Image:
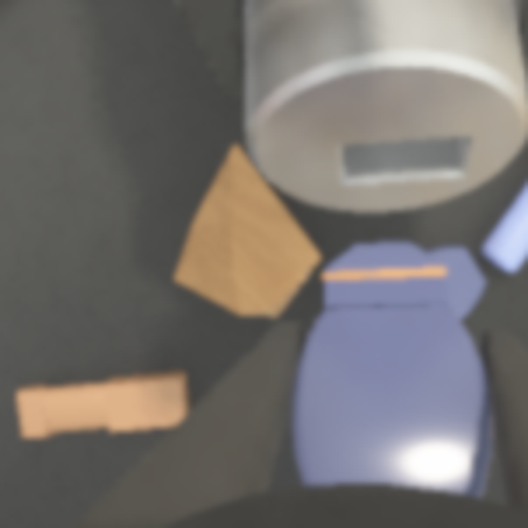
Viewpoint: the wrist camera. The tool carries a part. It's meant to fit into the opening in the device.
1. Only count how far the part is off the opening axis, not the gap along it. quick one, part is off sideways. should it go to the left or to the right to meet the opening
to the right
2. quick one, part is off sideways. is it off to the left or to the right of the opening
to the left
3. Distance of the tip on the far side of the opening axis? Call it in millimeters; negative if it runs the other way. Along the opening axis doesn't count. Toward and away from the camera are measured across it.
1.6
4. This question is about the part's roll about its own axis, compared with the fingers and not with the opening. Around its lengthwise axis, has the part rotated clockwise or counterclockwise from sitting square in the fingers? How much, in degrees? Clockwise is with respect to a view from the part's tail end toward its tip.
0°
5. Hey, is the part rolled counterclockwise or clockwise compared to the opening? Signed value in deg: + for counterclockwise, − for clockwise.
0
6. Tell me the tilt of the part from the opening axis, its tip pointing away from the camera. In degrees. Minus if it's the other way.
1
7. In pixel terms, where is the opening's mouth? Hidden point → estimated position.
(403, 161)
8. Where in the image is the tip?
(383, 249)
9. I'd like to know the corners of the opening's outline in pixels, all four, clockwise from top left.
(341, 147), (467, 138), (461, 174), (344, 182)
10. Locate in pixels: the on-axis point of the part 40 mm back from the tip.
(392, 462)
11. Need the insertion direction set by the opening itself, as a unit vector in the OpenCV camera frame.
[-0.04, -0.94, 0.35]
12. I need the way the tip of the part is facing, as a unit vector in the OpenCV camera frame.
[-0.01, -0.93, 0.37]
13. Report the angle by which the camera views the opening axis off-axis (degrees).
59°
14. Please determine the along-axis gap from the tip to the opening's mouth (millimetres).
17.4 mm
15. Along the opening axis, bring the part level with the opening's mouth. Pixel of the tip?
(377, 168)
